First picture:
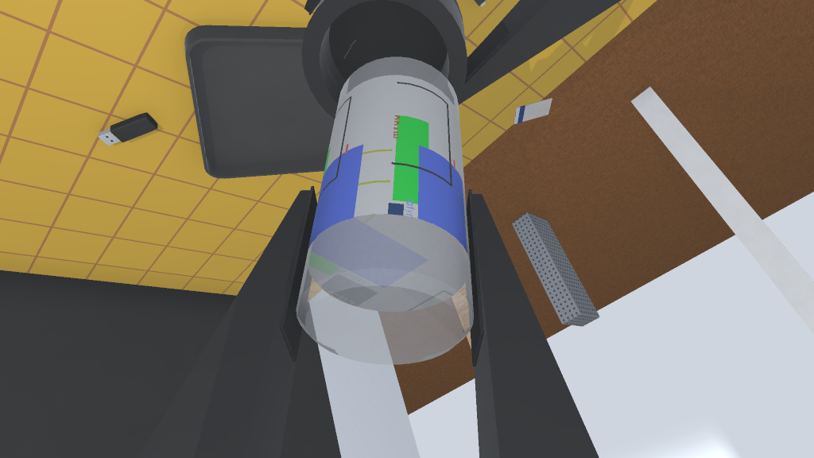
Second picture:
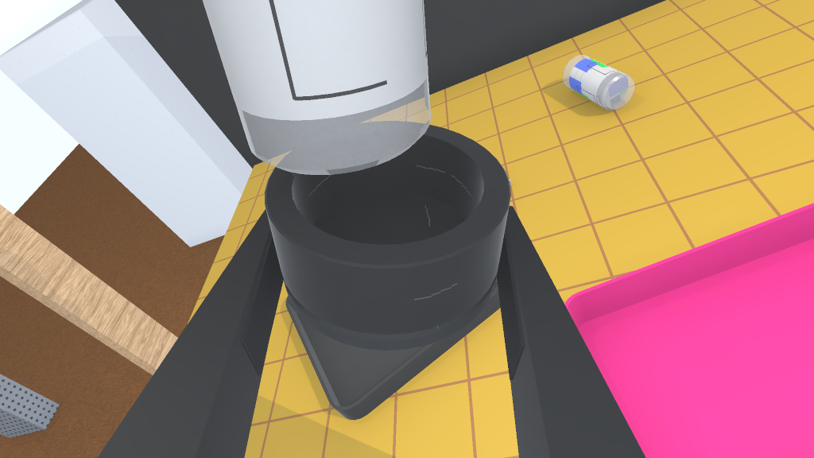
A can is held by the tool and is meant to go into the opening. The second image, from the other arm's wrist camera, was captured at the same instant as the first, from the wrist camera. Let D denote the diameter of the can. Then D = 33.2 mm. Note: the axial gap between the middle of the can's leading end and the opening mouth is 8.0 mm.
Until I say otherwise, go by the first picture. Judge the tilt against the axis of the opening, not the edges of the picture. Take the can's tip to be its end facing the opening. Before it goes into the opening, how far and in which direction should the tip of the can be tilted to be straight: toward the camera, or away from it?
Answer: 7° away from the camera

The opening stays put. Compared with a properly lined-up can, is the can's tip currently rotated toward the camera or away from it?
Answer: The tip is rotated 7° toward the camera.

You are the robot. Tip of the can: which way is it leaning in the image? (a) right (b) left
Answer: b

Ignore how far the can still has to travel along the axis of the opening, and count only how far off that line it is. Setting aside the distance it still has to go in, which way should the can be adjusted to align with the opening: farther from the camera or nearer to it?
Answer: Nearer

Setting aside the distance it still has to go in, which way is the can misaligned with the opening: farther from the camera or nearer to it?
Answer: Farther
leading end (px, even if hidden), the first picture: [398, 107]
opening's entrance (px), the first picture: [384, 68]
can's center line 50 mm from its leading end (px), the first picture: [389, 247]
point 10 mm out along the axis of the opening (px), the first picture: [381, 84]
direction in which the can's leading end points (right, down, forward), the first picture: [0.03, -0.76, 0.65]
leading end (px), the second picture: [342, 134]
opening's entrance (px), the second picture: [388, 179]
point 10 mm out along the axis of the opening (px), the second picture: [386, 133]
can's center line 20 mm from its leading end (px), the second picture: [321, 20]
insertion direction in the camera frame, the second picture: [0.00, 0.75, 0.66]
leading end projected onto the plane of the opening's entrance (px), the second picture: [345, 170]
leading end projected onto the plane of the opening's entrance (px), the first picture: [400, 94]

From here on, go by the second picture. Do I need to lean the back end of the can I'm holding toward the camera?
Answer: Yes.

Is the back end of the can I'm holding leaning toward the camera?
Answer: No.
